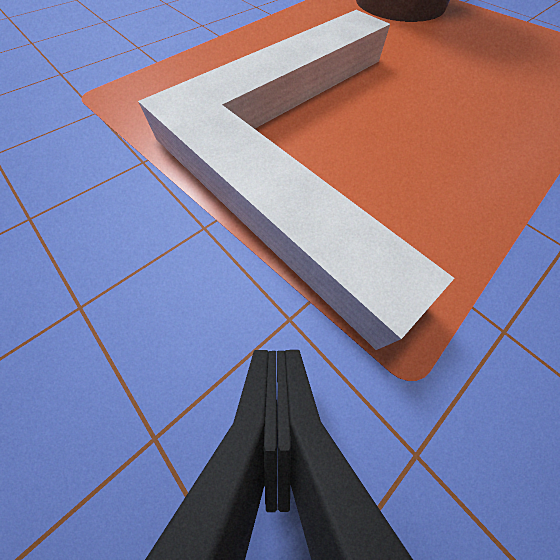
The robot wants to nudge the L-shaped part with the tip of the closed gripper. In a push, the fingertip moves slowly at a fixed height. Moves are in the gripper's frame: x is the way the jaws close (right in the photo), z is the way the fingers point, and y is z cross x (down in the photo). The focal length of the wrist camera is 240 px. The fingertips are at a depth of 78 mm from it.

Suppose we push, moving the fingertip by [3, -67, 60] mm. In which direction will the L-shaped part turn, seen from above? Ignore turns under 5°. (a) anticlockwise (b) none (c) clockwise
a
